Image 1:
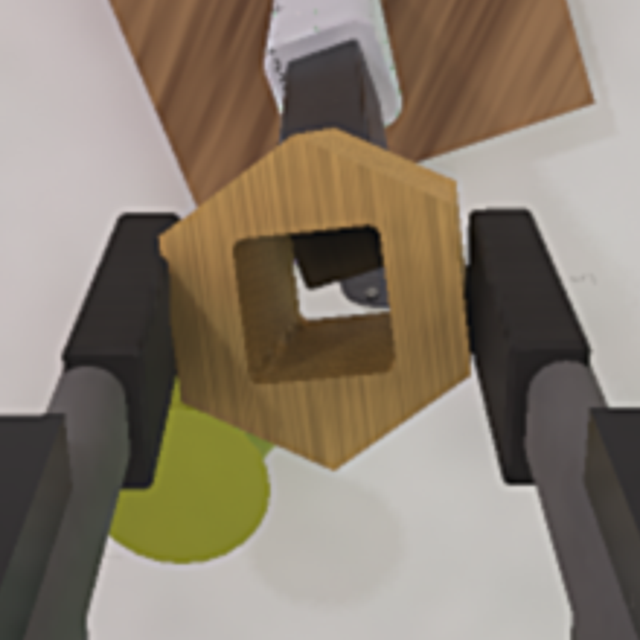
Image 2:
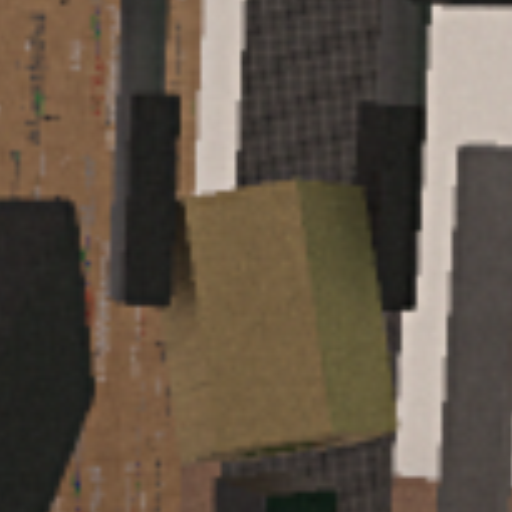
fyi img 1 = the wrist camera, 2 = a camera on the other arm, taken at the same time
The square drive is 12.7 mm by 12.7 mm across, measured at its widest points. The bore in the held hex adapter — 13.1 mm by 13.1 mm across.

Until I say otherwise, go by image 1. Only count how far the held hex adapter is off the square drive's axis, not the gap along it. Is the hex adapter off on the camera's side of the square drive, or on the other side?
the other side
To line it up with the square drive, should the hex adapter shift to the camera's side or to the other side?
the camera's side
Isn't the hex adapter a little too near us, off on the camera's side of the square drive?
No
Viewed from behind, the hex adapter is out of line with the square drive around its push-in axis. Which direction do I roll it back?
Counterclockwise
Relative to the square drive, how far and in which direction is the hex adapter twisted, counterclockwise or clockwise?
It's twisted 12° clockwise.
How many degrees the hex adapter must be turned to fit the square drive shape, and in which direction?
12° counterclockwise
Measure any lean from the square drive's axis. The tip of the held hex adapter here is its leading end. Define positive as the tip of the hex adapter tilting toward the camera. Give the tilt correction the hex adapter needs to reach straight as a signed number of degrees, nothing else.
17
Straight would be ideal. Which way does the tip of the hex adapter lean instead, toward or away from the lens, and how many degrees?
Away from the lens, 17°
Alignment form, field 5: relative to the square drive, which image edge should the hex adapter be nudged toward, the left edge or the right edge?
Left edge
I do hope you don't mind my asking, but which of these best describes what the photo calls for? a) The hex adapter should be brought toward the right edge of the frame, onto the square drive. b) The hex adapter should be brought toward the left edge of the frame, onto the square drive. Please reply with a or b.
b
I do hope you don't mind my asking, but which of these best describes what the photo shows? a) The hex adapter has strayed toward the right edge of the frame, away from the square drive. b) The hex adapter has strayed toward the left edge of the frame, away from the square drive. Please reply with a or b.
a
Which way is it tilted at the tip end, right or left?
right
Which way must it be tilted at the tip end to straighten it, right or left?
left
